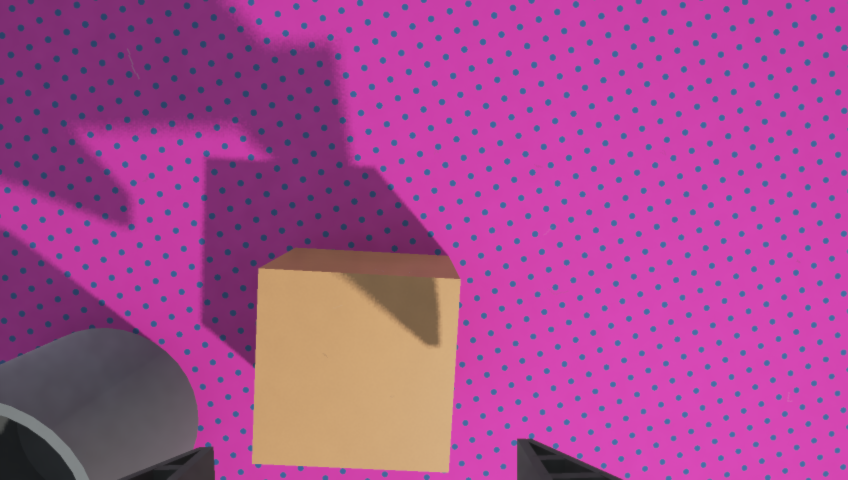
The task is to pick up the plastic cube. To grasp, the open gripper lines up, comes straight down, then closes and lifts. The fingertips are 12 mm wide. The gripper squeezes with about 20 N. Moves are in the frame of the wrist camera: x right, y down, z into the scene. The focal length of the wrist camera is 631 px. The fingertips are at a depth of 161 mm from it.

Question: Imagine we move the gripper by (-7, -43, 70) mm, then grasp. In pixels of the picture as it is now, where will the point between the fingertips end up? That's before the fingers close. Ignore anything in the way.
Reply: (364, 278)

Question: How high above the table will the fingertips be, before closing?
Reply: 34 mm

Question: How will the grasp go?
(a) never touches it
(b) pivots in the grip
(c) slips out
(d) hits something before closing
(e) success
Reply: e
